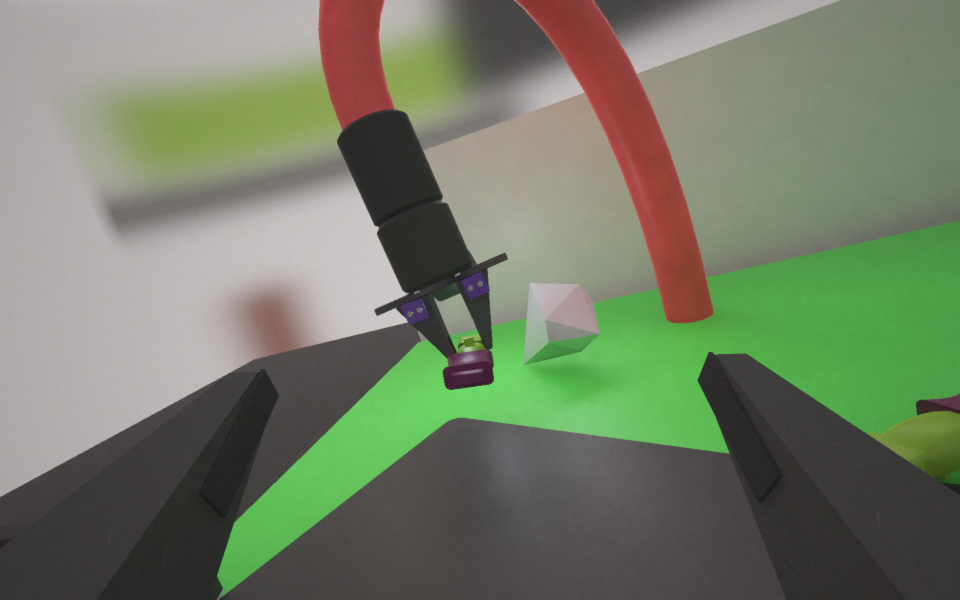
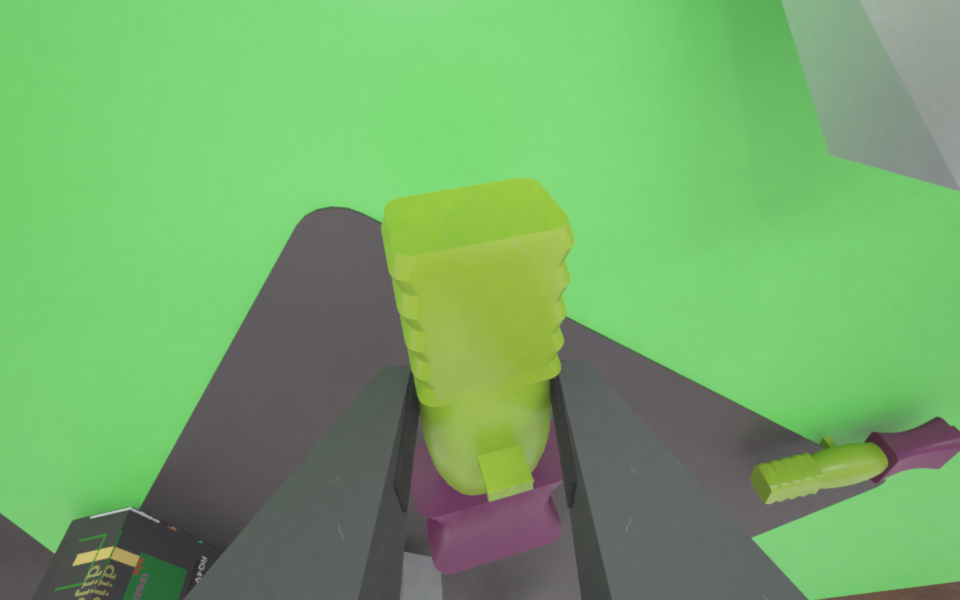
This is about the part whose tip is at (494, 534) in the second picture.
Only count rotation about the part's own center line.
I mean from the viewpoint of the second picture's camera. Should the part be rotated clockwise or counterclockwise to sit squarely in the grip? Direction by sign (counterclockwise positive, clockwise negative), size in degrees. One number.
-14.7
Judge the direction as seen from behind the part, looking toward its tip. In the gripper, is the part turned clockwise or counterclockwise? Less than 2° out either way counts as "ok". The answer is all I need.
Counterclockwise
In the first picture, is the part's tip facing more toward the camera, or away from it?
Toward
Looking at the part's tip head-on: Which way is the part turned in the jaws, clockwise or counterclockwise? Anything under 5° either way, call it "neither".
Clockwise
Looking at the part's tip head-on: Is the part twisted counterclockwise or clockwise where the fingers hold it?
Clockwise
